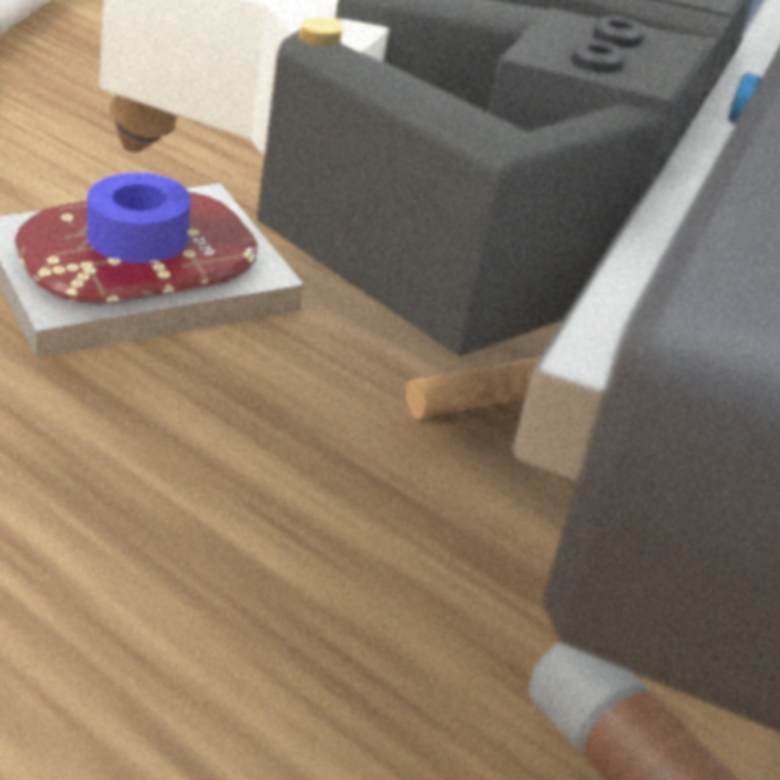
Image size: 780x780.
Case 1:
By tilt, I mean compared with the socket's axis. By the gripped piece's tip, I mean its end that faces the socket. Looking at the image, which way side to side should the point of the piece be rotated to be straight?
Right

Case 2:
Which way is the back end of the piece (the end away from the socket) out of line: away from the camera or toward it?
Toward it

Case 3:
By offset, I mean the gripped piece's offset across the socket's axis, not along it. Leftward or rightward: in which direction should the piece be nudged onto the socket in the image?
Rightward

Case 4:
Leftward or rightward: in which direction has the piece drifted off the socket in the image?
Leftward
